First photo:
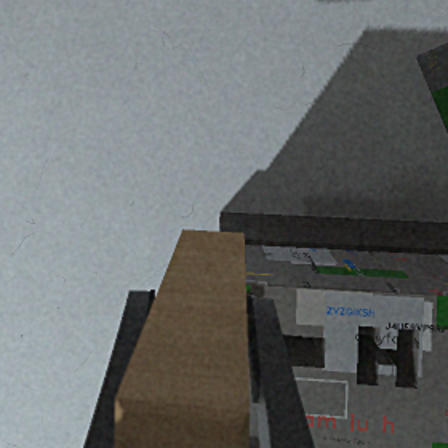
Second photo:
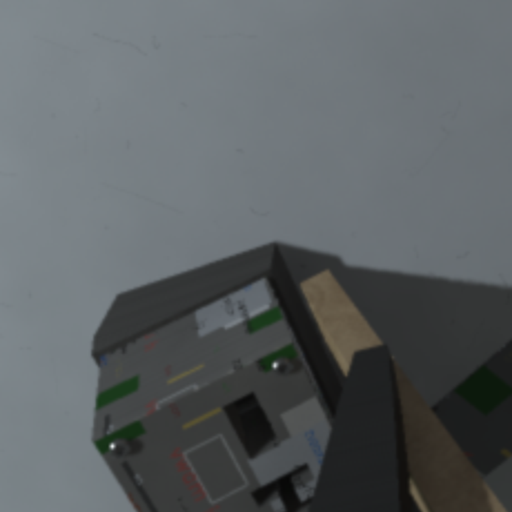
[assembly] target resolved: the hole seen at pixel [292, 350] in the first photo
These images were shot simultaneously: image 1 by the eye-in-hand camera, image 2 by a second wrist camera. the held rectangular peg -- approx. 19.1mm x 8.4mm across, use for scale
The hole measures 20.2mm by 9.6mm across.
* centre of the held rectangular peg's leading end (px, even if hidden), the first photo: [212, 243]
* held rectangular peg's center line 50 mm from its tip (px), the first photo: [203, 298]
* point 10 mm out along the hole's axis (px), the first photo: [297, 366]
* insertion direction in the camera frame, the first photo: [0.08, -0.01, 1.00]
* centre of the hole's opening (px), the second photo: [252, 426]
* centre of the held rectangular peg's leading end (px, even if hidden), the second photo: [326, 304]
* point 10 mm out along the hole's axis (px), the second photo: [257, 448]
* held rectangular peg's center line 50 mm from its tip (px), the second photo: [384, 395]
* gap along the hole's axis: 2.2 mm
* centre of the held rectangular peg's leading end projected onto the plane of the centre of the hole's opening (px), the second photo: [324, 301]
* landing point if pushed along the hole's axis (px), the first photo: [212, 241]
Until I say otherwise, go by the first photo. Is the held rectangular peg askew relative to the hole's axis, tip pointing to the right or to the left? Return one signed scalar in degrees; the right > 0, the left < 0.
3.5
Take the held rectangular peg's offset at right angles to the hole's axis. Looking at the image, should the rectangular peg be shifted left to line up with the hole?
No
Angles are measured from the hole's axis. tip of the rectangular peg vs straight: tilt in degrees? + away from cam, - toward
+2.3°
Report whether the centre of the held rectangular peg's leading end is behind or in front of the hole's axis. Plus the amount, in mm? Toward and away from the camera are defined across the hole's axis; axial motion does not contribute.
in front, 38.7 mm
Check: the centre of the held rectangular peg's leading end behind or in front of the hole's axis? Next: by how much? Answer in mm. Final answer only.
in front, 38.7 mm
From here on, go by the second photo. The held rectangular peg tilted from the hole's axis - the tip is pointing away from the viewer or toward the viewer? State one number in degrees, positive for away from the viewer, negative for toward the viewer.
4.0
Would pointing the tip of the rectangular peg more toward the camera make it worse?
No
